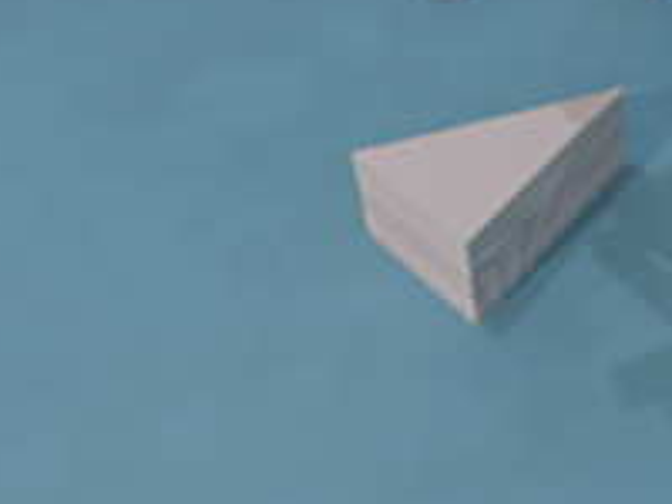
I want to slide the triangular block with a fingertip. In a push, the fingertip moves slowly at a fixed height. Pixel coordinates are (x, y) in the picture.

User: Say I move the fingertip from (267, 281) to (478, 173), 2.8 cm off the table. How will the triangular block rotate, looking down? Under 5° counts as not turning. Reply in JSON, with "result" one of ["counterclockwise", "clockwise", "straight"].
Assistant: {"result": "straight"}
